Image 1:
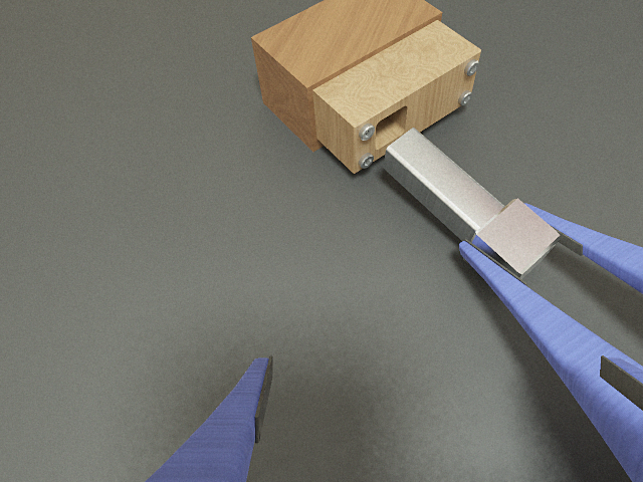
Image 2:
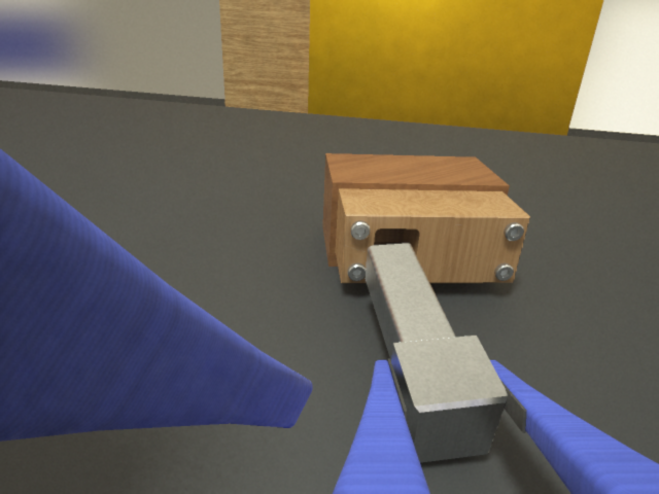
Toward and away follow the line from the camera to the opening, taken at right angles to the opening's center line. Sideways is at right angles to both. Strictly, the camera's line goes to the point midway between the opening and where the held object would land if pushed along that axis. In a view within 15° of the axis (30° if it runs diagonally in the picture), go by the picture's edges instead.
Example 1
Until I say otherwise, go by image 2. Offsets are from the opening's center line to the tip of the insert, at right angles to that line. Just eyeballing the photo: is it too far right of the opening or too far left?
It's too far left.
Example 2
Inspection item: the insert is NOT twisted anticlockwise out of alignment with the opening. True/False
False
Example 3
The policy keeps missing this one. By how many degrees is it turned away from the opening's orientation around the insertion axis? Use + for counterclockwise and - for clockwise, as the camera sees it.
3°
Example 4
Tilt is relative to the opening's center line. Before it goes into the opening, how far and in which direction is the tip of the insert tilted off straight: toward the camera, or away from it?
8° toward the camera
